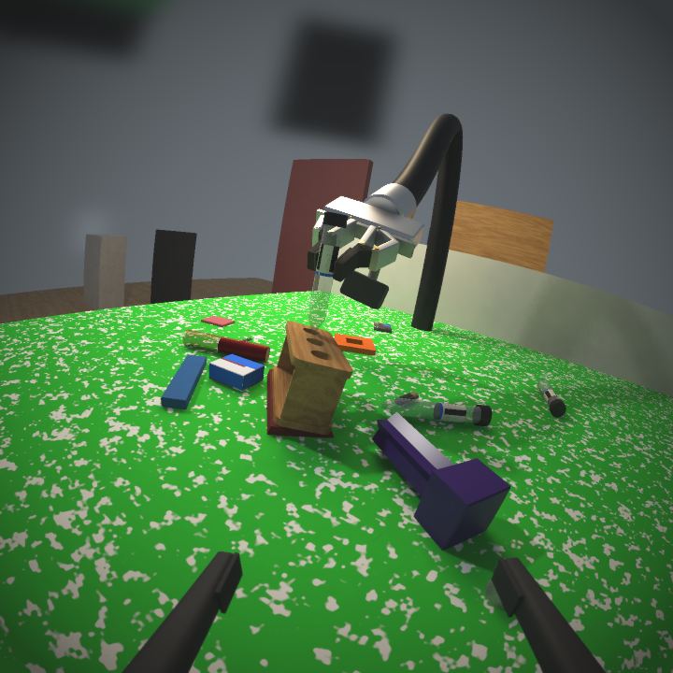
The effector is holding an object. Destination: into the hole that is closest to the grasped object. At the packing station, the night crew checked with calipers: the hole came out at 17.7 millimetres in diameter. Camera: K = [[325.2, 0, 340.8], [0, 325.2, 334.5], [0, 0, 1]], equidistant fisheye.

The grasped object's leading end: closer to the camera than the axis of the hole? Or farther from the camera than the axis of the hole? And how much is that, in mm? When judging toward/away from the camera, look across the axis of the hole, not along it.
Hard to tell from this view: probably between 14.0 mm closer and 2.0 mm farther. I'd look again from closer, or from another side.

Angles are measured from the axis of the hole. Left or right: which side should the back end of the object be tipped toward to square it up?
Right

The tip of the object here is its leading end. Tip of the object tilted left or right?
Right

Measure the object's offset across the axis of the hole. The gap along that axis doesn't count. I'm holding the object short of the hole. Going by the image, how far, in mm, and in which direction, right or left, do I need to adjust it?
2.0 mm, left

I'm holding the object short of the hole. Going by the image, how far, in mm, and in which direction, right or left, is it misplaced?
2.0 mm, right
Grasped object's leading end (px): (313, 332)
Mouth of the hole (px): (311, 331)
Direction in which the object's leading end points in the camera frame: [-0.19, 0.93, 0.31]
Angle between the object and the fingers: 62°
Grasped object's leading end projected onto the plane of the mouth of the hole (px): (313, 332)
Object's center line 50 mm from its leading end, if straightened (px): (330, 281)
